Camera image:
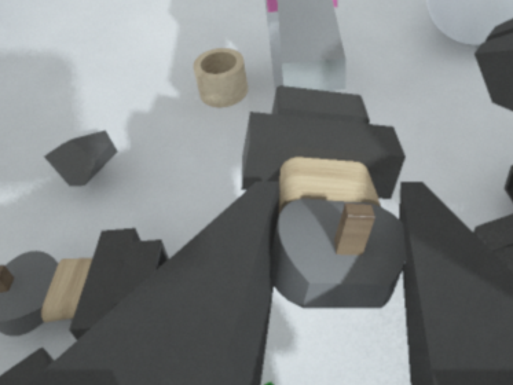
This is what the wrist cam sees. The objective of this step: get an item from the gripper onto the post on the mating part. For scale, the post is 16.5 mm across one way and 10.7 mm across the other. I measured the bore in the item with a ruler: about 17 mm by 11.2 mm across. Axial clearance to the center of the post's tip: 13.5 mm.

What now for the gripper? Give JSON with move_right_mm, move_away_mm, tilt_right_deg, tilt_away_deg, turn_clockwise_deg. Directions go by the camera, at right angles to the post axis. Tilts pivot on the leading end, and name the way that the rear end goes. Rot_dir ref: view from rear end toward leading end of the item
{"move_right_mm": 1.4, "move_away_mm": -0.9, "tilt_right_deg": -2, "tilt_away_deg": 10, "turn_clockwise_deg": -15}

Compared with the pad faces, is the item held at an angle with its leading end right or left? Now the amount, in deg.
Left, 10°

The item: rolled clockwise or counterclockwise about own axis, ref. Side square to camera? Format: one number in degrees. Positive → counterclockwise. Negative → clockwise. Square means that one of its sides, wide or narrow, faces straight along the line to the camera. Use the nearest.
-20

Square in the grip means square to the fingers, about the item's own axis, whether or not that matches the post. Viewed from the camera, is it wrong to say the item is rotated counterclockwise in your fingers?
Yes
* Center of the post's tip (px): (314, 76)
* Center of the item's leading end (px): (314, 115)
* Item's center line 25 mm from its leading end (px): (327, 185)
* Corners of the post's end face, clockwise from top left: (281, 63), (345, 58), (345, 89), (284, 94)
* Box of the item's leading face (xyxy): [266, 84, 363, 144]
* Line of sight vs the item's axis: 35°
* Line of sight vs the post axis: 40°
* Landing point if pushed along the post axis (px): (309, 80)
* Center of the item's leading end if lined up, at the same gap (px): (319, 112)
